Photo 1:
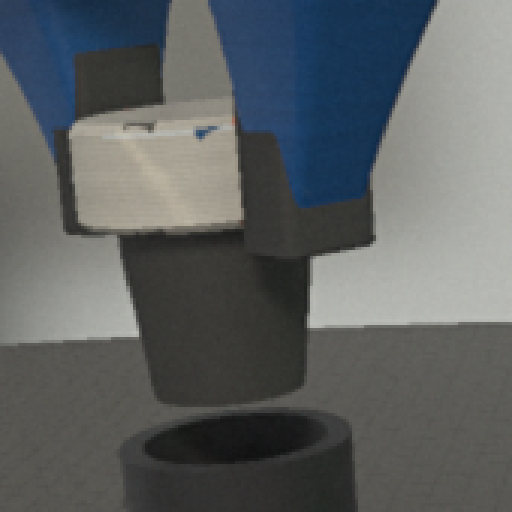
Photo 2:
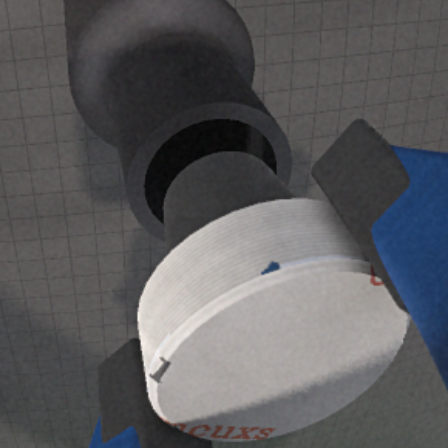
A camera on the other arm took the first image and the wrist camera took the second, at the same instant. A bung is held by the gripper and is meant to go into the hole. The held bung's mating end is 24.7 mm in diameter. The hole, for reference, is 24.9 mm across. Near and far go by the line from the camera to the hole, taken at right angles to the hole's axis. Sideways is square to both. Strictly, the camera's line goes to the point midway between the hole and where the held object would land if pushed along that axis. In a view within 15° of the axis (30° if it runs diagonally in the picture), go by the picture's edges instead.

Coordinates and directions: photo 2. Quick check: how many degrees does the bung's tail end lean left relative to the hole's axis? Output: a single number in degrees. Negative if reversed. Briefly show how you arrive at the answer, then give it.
Leading end at (220, 202)
30 mm back along its center line: (273, 331)
If it were straight, that would be at (273, 331)
The difference has a component of 0.1 px left
At about 7.72 px/mm, that's 0.1 / 7.72 = 0.0 mm
Its tail end leans asin(0.0 / 30) = 0° that way
Answer: 0
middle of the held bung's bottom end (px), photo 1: (230, 387)
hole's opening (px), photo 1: (235, 437)
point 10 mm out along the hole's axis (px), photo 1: (228, 364)
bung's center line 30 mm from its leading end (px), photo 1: (209, 161)
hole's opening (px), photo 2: (211, 180)
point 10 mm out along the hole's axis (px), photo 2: (225, 212)
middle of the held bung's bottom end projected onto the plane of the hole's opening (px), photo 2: (211, 180)
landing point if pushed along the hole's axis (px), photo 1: (234, 437)
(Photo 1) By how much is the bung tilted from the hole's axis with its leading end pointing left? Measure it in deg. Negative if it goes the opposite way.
0
